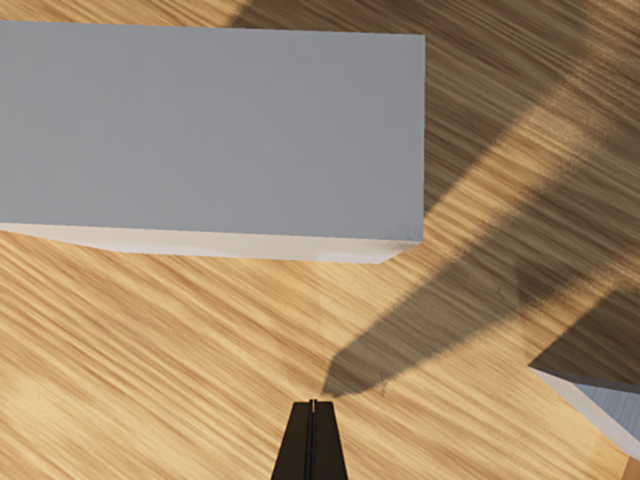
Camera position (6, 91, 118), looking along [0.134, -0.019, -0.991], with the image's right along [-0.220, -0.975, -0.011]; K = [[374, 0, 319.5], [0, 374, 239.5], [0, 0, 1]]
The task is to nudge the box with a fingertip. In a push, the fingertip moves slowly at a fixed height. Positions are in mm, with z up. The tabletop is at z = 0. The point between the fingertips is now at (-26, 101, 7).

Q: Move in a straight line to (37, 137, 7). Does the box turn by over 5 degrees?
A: Yes
